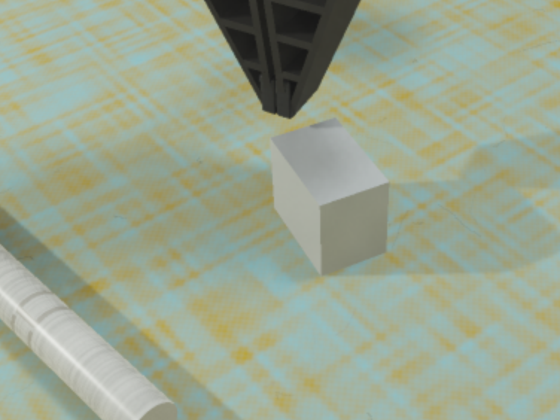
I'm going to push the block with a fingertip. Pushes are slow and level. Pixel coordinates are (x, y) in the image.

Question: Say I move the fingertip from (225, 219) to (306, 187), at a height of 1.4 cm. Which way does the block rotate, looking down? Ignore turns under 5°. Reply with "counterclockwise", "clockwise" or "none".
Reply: clockwise
